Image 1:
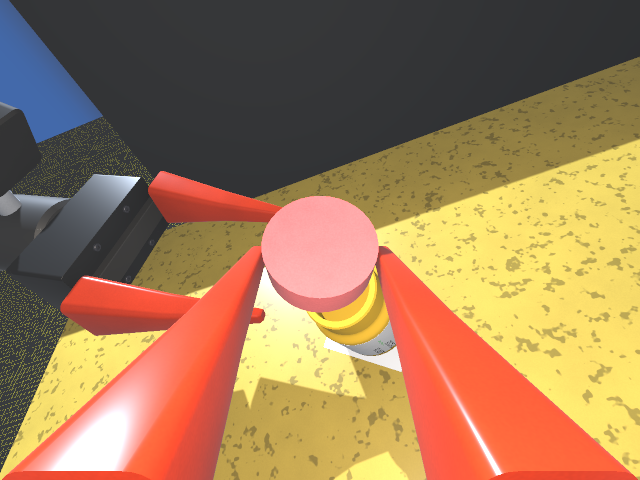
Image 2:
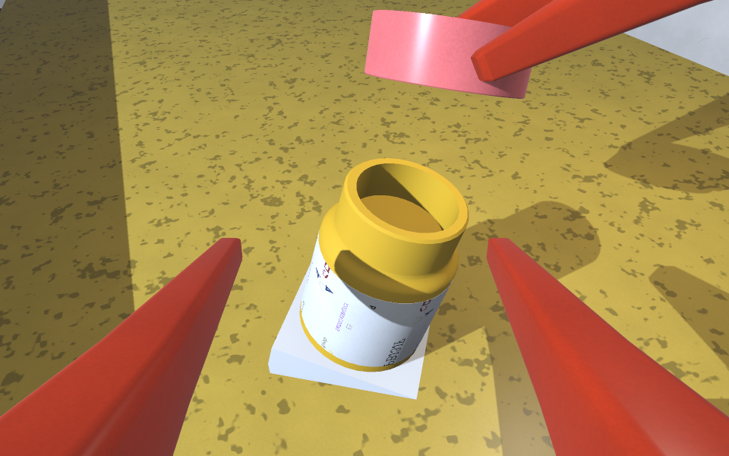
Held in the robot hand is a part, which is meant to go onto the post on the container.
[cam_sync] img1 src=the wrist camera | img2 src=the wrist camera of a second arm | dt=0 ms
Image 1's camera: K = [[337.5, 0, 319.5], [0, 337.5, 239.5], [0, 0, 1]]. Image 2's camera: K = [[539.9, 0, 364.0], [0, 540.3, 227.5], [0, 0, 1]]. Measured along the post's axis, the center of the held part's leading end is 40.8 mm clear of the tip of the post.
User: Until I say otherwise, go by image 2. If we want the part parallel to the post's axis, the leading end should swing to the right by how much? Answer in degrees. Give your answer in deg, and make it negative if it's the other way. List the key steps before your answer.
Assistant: Leading end at (443, 85)
10 mm back along its center line: (449, 52)
If it were straight, that would be at (454, 55)
The difference has a component of 5.9 px to the left
At about 3.24 px/mm, that's 5.9 / 3.24 = 1.8 mm
Its tail end leans asin(1.8 / 10) = 10° that way, so its leading end points to the right
=> -10
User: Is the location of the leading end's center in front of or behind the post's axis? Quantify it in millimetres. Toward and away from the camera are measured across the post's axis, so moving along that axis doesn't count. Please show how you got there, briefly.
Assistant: Image 2: leading end at (443, 85), post at (408, 195)
Image 1: leading end at (320, 261), post at (337, 288)
Let g be the gap along the axis, d the offset away from image 2's camera, and s the offset to the right in image 2
s ≈ -2.1 mm
In image 2 it looks 36.7 mm out along the axis: 0.81 g + 0.58 d = 36.7
In image 1 it looks 15.0 mm out along the axis: 0.47 g - 0.81 d - 0.35 s = 15.0
Solving: g = 40.9 mm, d = 6.1 mm
=> 6.1 mm behind
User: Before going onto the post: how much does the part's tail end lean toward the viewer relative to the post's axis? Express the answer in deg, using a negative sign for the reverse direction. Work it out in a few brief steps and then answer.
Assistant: If it were straight, the part would be seen about 66° from end-on
It's seen about 88° from end-on
Its tail end leans 88 - 66 = 22° away from the viewer, so its leading end points toward the viewer
=> -22
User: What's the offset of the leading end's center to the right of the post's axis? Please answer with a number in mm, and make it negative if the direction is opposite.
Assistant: -2.1
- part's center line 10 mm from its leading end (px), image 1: (320, 251)
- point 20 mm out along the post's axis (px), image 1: (324, 277)
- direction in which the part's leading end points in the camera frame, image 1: [0.00, 0.50, 0.87]
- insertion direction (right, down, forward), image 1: [0.40, 0.43, 0.81]
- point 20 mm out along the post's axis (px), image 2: (425, 150)
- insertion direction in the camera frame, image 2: [-0.24, 0.72, 0.65]
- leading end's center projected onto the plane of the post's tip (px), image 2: (406, 184)
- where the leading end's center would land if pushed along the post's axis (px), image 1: (348, 287)
